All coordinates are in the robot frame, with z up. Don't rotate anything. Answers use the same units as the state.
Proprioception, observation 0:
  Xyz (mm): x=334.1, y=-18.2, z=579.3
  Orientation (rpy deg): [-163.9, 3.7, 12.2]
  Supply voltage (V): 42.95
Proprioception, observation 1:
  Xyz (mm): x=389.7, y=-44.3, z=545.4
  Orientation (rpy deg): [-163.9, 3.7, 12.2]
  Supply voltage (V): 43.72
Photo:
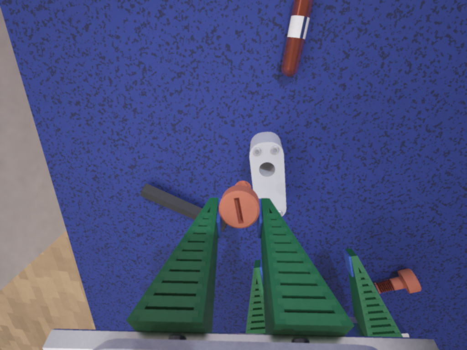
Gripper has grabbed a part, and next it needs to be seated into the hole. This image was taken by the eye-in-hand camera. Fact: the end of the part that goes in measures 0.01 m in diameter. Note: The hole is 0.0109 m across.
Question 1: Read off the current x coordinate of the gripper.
389.7
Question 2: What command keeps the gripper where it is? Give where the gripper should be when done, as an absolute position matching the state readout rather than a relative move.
x=389.7, y=-44.3, z=545.4
